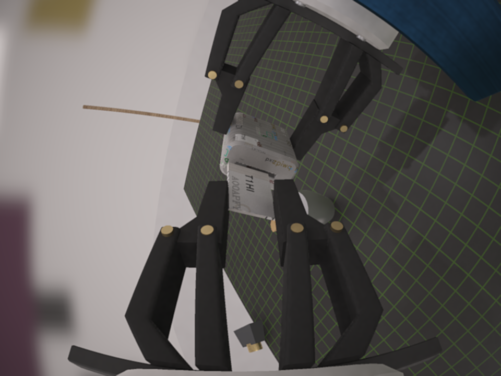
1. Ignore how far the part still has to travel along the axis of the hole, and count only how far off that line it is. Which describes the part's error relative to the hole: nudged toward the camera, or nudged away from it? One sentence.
It's nudged toward the camera.
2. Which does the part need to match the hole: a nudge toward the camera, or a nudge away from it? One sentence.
It needs a nudge away from the camera.
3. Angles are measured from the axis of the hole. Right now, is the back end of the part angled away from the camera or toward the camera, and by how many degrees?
Away from the camera, 6 degrees
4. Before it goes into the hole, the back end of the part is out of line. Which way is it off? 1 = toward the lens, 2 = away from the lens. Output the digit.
2
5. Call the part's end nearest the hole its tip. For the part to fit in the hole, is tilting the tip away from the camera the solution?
Yes
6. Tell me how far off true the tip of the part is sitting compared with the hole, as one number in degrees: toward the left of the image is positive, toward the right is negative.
2°
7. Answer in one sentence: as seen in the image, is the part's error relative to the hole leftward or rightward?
Its error is leftward.
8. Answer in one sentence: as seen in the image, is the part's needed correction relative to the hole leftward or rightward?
Its needed correction is rightward.
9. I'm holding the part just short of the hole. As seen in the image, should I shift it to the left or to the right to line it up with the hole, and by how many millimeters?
To the right, 4 mm
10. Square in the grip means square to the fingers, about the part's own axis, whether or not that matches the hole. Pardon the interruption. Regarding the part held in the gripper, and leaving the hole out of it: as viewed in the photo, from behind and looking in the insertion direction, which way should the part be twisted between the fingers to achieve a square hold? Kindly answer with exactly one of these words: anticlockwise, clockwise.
anticlockwise
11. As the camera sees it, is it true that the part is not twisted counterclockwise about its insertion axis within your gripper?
Yes
